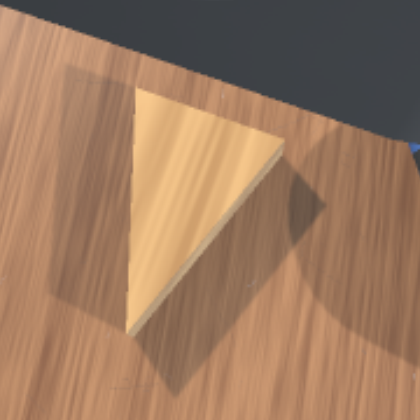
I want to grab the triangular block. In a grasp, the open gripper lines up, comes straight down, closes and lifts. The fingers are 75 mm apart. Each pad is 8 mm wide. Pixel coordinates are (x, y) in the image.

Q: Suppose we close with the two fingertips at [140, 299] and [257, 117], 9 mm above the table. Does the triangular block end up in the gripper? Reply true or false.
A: false
